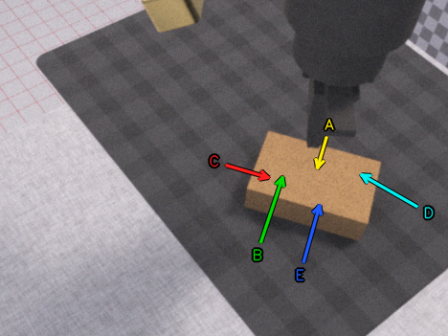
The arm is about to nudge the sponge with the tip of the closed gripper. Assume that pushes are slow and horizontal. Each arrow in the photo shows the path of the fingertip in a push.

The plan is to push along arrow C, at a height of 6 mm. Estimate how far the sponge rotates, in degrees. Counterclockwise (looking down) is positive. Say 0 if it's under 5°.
0
